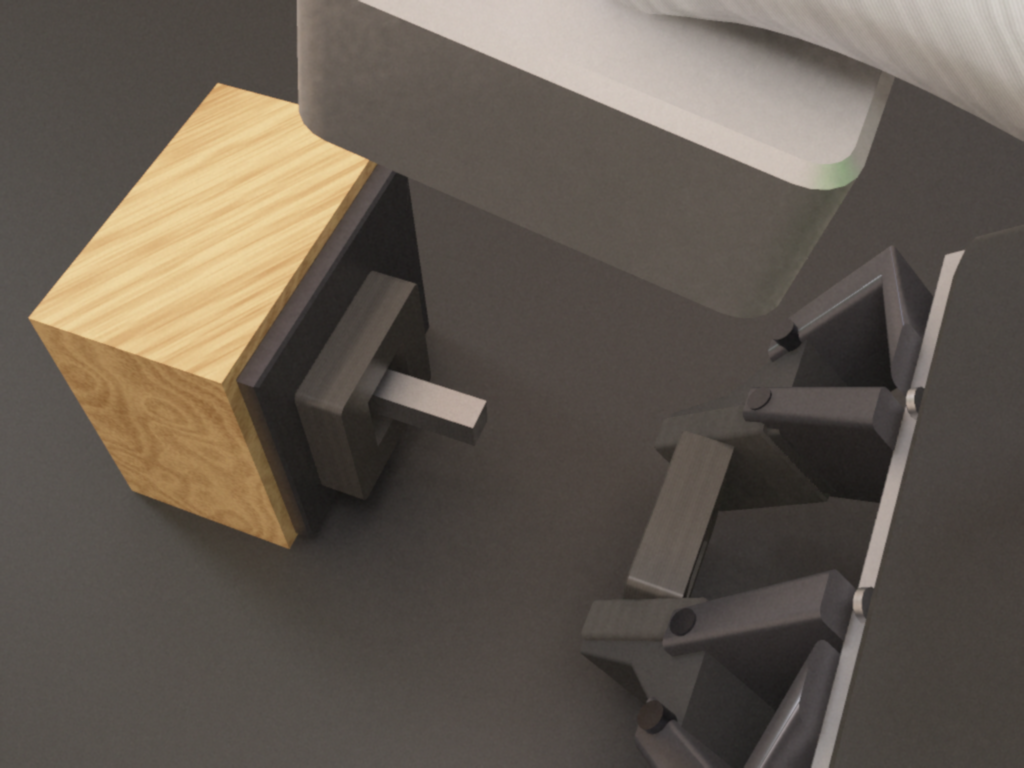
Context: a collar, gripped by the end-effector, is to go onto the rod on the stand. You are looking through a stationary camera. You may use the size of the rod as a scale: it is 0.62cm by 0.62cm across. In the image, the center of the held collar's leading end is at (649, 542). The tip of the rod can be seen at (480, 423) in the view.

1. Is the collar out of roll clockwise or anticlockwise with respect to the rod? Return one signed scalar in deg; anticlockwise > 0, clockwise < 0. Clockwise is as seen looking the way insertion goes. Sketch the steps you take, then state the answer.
Across its leading end, its midline runs from (620, 619) to (676, 470)
Matched to the rod, that would run from (620, 618) to (675, 471)
So it's rolled about 2° anticlockwise
Final answer: +2
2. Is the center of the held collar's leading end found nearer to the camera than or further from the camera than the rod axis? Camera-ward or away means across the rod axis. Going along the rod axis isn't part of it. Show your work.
Leading end at (649, 542), rod at (480, 423)
Gap along the axis ≈ 35.3 mm
Pushed straight on, it lands at (464, 479)
Its miss has a component of 3.0 px further from the camera
Scale that way ≈ 1.38 px/mm
Offset = 3.0 / 1.38 = 2.2 mm
Final answer: further
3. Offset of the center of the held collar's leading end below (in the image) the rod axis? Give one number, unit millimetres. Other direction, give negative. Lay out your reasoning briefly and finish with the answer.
Leading end at (649, 542), rod at (480, 423)
Gap along the axis ≈ 35.3 mm
Pushed straight on, it lands at (464, 479)
Its miss has a component of 57.6 px toward the bottom of the picture
Scale that way ≈ 5.5 px/mm
Offset = 57.6 / 5.5 = 10.5 mm
Final answer: +10.5
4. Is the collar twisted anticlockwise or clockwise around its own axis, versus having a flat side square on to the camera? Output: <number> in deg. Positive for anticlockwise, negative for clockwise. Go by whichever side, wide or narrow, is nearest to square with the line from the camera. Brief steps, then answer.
Across its leading end, its midline runs from (620, 619) to (676, 470)
Square to the camera, that would run from (621, 626) to (676, 459)
So it's rolled about 25° clockwise
Final answer: -25
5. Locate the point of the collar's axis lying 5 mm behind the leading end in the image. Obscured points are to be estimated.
(676, 551)
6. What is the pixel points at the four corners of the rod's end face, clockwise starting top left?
(486, 401), (487, 419), (474, 446), (472, 427)
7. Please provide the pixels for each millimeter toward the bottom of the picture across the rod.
5.5
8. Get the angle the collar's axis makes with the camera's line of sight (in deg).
85 degrees
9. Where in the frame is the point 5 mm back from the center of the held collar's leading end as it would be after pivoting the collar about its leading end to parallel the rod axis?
(676, 551)
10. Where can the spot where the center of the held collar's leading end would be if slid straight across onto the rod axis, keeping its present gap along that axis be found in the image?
(666, 484)
